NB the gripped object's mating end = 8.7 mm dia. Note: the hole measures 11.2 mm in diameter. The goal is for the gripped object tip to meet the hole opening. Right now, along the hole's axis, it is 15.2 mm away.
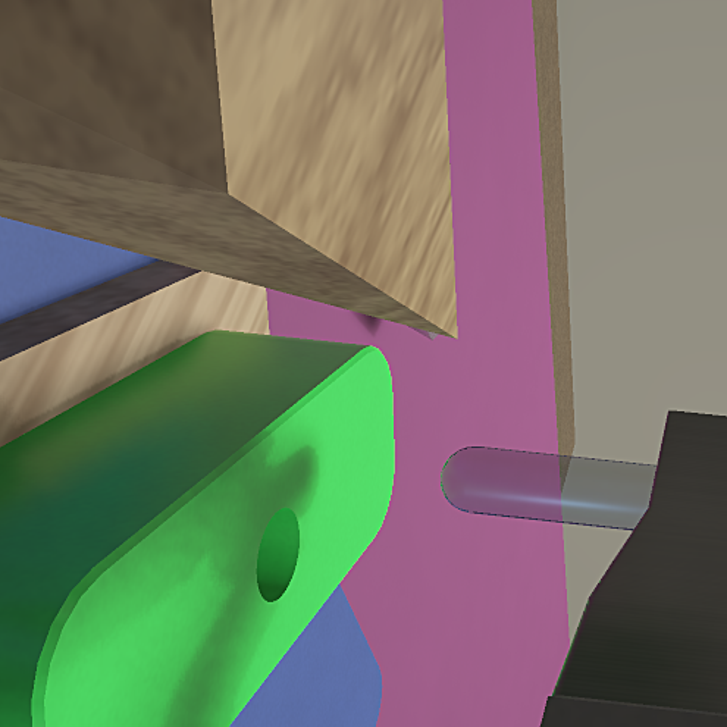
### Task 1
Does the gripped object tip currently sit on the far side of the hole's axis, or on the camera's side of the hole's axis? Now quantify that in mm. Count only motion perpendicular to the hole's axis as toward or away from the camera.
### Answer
Far side, 10.2 mm

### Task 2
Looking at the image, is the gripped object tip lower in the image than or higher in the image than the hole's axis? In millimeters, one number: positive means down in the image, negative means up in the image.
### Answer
-11.8
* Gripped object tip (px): (442, 476)
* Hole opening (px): (279, 554)
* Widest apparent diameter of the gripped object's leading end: 31 px
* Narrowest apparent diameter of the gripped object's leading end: 8 px
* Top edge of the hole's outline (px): (286, 507)
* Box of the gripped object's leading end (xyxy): [437, 460, 447, 491]
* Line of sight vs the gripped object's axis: 74°
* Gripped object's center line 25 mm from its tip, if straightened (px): (633, 496)
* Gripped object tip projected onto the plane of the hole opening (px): (327, 463)
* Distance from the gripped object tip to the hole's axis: 15.6 mm
